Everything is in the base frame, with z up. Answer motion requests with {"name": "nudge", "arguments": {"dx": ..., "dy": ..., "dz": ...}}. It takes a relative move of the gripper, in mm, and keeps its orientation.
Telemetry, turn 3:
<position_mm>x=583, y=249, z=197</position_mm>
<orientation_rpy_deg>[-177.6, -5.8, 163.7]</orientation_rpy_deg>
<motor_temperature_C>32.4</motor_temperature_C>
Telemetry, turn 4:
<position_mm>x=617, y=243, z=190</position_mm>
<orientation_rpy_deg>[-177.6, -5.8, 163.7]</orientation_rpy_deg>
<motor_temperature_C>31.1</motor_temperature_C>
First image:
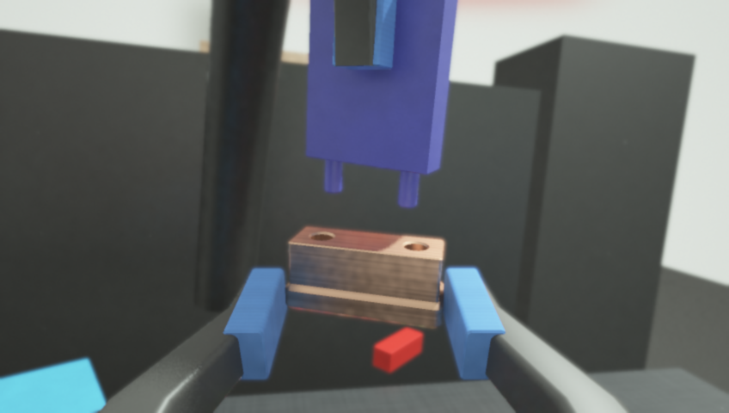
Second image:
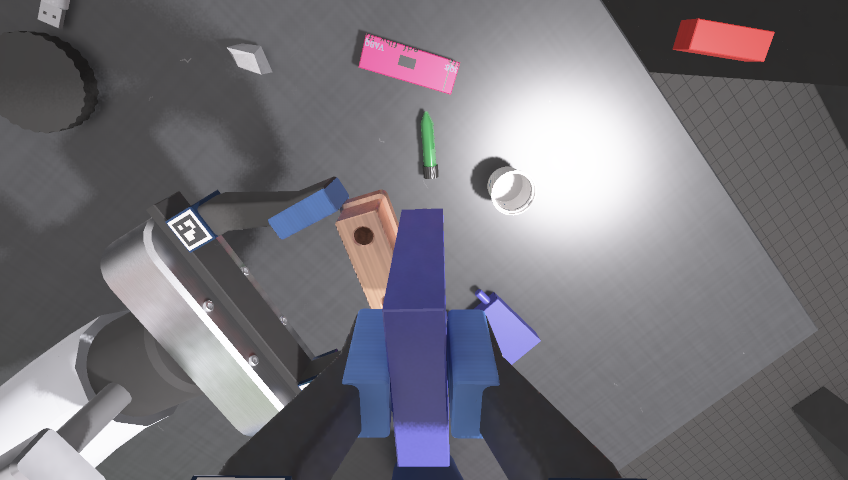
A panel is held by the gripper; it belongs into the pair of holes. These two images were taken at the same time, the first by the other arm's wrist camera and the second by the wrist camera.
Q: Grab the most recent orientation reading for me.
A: [-177.6, -5.8, 163.7]
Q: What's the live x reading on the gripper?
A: 617 mm
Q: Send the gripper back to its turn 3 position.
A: {"name": "nudge", "arguments": {"dx": -34, "dy": 6, "dz": 7}}
